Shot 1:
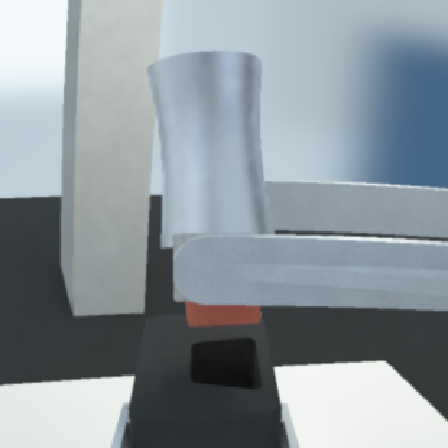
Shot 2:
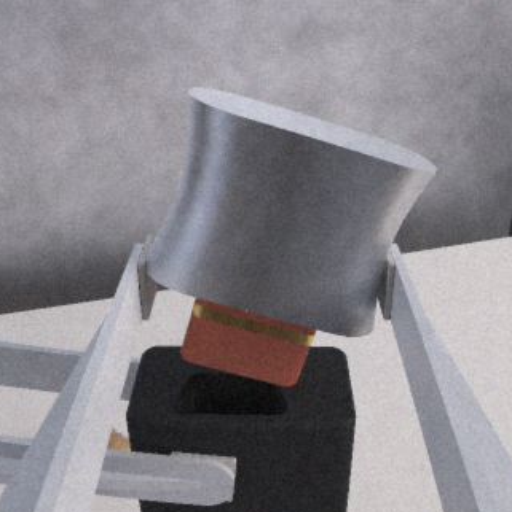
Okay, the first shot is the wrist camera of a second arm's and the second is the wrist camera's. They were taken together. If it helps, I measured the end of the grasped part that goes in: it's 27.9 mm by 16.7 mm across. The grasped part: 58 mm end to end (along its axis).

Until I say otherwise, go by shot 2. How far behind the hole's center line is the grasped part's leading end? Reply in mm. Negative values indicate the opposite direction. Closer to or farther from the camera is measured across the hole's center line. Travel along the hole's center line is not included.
0.3

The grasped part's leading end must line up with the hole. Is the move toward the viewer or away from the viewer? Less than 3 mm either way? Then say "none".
none

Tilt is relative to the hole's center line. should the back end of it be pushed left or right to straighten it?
left

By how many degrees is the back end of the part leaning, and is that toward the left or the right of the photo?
17°, toward the right.

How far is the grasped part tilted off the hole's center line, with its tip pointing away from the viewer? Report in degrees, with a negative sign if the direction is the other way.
-4

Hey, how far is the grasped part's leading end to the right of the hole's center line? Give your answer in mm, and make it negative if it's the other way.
2.0

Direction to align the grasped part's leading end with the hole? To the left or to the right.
left
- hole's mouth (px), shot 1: [224, 361]
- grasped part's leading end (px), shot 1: [223, 319]
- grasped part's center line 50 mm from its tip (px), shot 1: [207, 115]
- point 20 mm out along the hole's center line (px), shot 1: [225, 285]
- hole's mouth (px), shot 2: [231, 393]
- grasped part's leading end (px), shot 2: [238, 357]
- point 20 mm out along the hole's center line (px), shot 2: [228, 324]
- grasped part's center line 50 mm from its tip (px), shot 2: [303, 161]
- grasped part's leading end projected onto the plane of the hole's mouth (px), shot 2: [239, 392]
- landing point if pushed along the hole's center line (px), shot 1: [222, 357]
